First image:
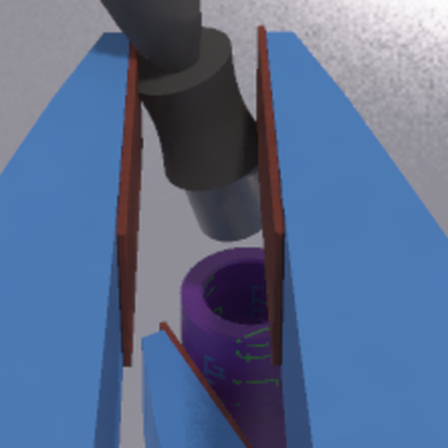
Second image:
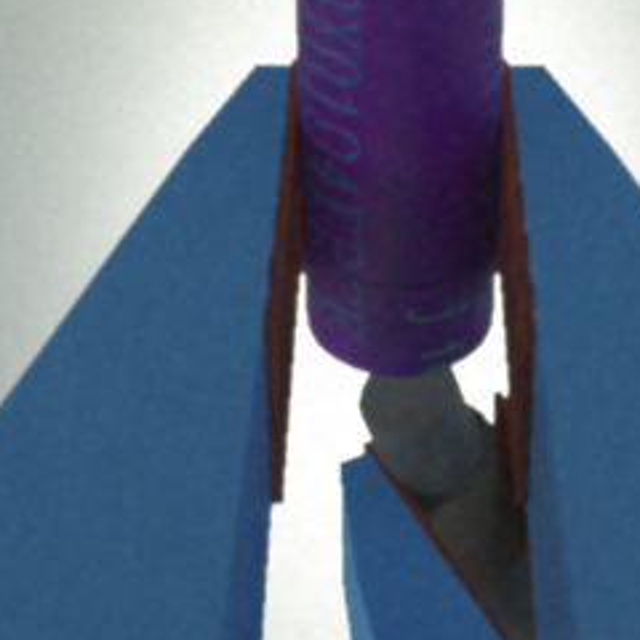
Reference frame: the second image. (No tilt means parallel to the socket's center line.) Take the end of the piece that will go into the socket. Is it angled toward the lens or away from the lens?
Toward the lens
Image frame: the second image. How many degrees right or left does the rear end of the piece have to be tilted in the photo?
16° left.
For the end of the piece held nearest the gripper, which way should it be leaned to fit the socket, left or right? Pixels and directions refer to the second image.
left
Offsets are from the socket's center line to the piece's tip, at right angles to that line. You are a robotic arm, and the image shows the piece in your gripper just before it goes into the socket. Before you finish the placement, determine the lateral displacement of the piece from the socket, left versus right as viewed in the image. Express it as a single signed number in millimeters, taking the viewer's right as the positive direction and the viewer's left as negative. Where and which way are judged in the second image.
+0.6 mm
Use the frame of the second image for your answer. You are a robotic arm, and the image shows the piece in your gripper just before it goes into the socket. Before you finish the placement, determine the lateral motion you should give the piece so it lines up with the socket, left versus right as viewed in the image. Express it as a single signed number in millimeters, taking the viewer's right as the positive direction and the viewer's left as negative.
-0.6 mm
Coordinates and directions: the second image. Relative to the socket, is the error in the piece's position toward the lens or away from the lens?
Away from the lens
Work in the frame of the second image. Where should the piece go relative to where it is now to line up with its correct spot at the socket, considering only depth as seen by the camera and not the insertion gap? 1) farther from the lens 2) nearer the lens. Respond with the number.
2
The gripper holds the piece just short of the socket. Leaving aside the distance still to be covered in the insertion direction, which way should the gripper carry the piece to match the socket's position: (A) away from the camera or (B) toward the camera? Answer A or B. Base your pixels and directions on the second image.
B
